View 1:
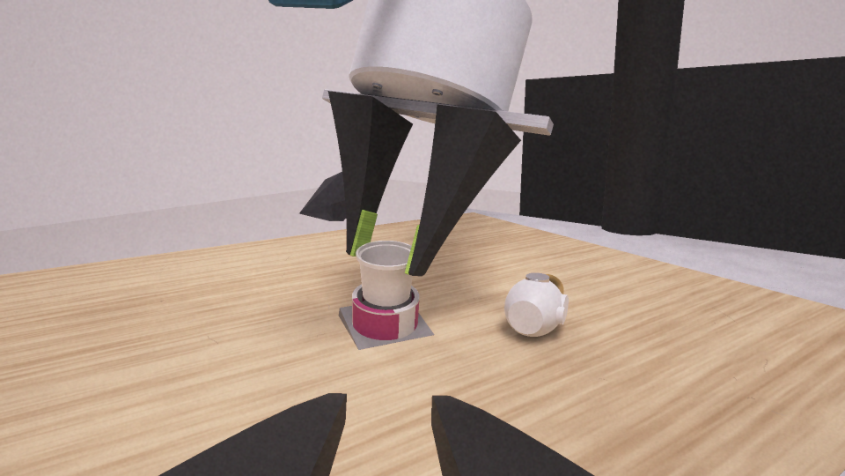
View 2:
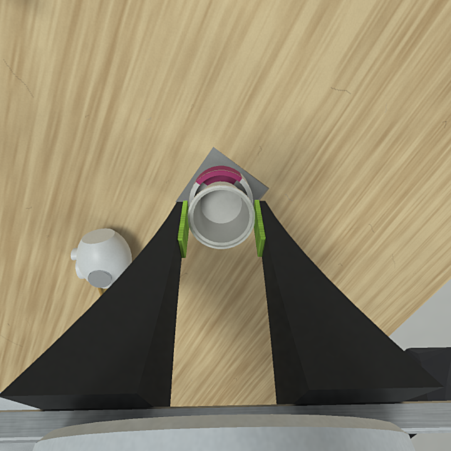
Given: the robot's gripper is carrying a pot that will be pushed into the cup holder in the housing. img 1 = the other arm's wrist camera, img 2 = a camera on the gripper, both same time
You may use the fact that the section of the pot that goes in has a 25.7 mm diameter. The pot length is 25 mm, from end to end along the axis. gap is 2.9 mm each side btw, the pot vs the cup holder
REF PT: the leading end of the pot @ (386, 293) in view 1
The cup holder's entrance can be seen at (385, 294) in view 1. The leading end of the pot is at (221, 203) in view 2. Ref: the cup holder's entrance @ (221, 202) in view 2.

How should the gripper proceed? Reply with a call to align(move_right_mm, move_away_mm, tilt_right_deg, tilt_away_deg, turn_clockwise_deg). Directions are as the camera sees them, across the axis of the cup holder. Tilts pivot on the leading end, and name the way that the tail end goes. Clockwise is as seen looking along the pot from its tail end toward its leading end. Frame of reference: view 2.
align(0.0, -0.4, 0, 0, 0)
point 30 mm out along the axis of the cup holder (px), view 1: (387, 244)
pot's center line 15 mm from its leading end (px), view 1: (387, 269)
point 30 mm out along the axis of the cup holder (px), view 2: (221, 221)
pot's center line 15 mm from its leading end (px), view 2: (221, 212)
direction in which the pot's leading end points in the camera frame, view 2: [-0.02, -0.38, 0.93]
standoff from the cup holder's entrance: 0 mm
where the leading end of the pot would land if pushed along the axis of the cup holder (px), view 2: (221, 203)
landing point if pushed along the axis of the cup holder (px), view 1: (386, 294)
